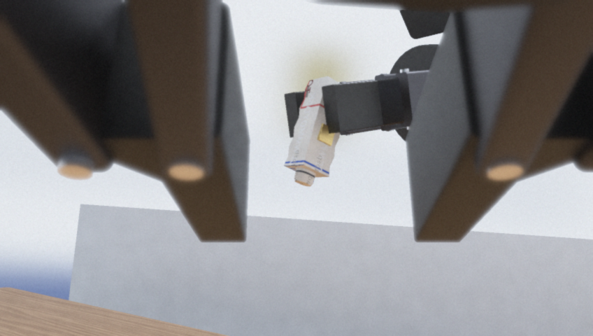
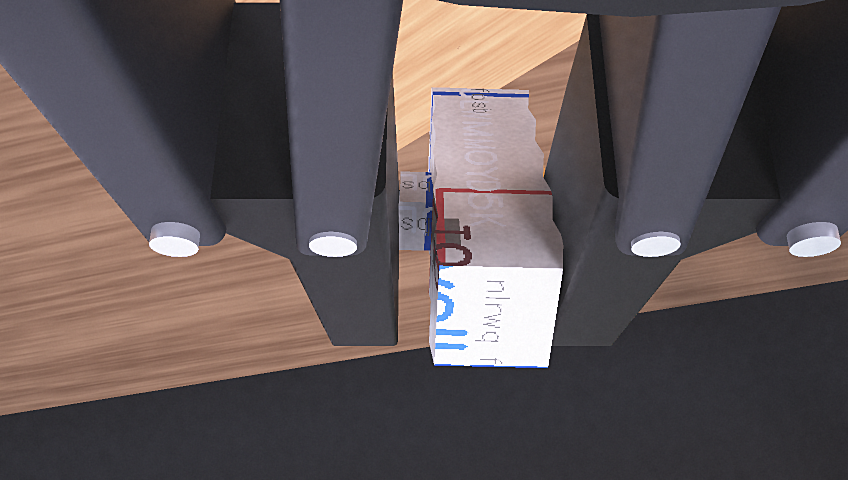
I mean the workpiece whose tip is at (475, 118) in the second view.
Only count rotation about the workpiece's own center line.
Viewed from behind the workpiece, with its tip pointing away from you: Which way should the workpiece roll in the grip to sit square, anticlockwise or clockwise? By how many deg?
Anticlockwise, 2 deg
